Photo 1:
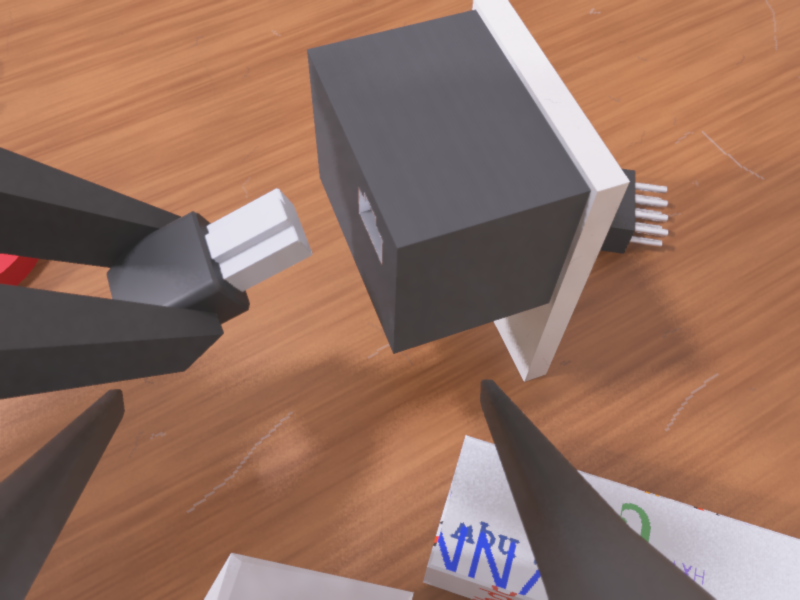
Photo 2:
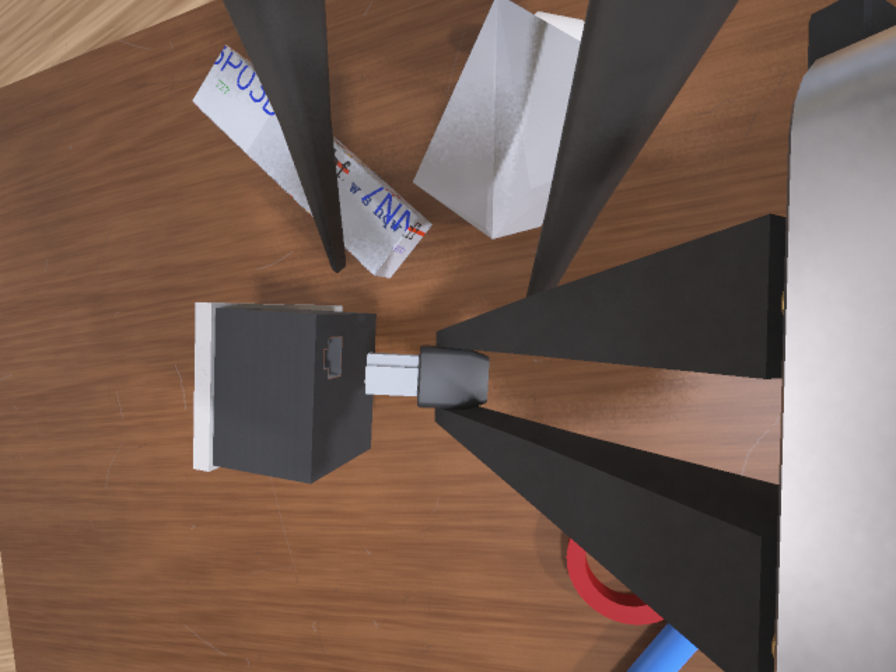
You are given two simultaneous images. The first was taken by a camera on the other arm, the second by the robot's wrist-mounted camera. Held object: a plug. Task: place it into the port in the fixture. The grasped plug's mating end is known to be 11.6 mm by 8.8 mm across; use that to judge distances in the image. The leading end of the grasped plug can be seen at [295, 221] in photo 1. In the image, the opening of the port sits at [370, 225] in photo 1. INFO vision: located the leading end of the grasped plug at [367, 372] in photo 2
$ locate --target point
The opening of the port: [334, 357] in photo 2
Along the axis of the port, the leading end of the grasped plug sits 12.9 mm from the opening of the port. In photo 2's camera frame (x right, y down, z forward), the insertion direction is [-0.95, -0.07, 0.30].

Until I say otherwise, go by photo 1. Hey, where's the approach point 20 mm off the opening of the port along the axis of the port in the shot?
[264, 256]
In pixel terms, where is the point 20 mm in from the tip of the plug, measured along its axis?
[199, 272]
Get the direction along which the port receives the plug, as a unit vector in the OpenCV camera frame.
[0.93, -0.29, 0.20]
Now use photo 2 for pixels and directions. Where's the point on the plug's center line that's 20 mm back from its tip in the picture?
[435, 376]
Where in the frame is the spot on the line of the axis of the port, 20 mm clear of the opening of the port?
[394, 362]
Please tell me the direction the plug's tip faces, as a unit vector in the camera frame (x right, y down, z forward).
[-1.00, -0.05, -0.05]
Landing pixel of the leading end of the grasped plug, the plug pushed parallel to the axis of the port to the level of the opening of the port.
[329, 368]
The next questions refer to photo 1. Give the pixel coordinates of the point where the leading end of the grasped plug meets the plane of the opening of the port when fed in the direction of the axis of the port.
[364, 201]
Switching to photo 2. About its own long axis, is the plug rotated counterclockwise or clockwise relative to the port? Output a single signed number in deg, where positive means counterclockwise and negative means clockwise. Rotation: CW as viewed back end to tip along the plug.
-3
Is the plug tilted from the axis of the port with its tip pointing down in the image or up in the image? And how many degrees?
3° down
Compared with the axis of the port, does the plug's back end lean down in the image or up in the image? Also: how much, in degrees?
3° up
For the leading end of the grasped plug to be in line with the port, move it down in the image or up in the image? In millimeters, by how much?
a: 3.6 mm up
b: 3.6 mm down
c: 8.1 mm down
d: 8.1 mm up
a
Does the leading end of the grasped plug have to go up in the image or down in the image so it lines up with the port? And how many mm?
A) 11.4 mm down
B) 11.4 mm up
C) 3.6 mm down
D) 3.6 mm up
D
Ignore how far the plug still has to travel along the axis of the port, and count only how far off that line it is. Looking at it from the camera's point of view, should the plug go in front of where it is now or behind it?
behind
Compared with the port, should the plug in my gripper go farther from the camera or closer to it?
It should go farther from the camera.
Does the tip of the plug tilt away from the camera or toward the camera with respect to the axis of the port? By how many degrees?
21° toward
